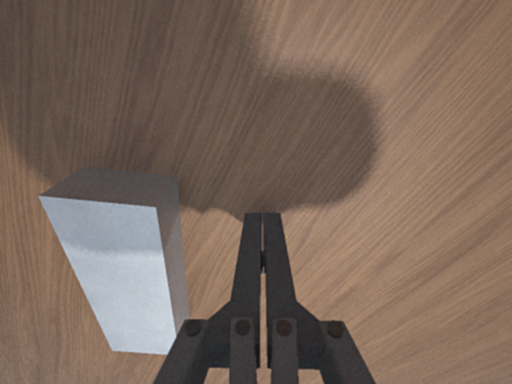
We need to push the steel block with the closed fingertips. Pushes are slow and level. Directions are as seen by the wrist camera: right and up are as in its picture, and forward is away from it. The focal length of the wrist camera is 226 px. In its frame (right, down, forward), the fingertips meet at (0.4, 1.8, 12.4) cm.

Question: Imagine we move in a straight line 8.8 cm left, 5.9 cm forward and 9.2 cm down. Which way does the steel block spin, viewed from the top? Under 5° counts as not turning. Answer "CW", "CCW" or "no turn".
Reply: CW

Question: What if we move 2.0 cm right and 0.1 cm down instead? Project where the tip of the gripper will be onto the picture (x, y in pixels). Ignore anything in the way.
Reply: (300, 227)

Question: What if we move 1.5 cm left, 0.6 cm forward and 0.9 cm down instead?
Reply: (236, 239)
